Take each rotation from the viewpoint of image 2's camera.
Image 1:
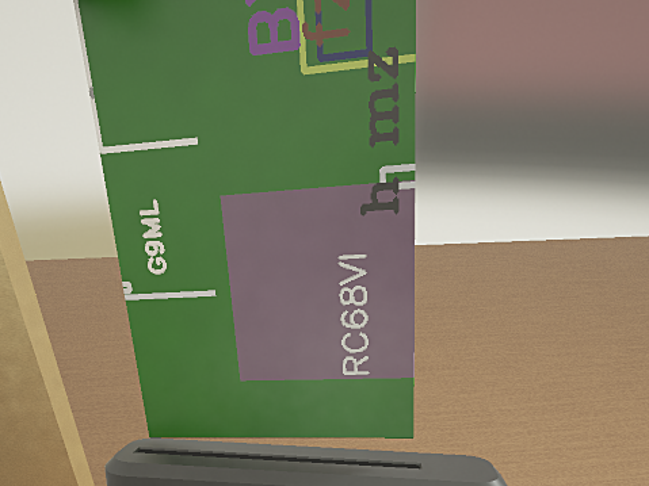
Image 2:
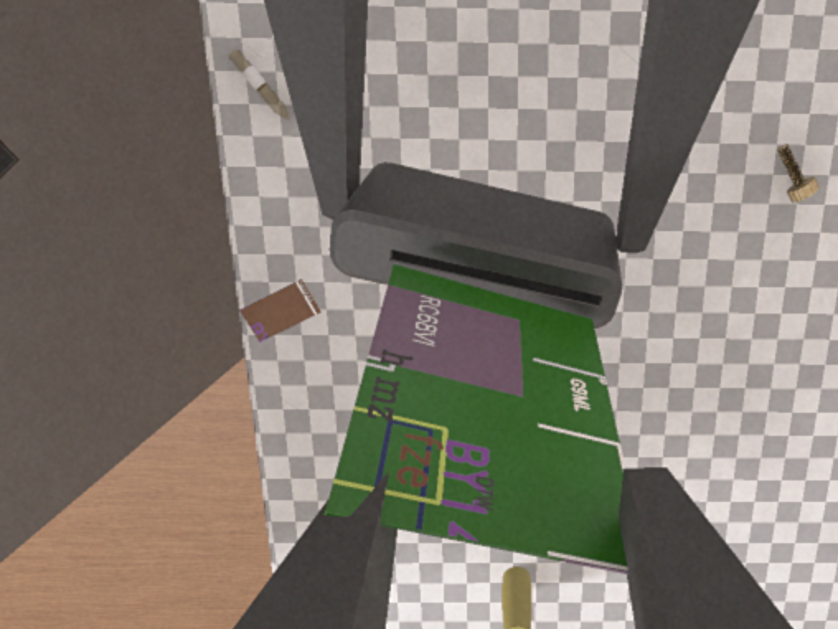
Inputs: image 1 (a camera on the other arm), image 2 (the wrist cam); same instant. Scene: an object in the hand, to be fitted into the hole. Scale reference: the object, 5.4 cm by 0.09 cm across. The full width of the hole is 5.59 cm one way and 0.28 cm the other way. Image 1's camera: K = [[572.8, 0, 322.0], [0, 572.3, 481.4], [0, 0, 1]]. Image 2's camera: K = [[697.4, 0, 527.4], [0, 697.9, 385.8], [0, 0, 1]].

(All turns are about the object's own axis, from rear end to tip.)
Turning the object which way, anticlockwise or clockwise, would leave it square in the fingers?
anticlockwise
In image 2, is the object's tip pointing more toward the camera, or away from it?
away
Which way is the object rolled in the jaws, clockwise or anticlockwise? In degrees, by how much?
clockwise, 18 deg
